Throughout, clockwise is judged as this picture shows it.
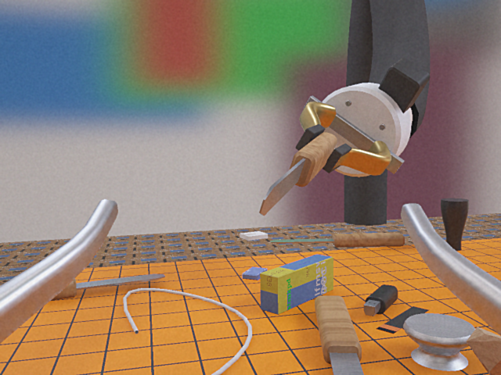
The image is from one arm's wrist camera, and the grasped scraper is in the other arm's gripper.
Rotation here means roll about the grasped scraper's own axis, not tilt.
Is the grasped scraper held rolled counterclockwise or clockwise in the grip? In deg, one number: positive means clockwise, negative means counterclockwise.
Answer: -14
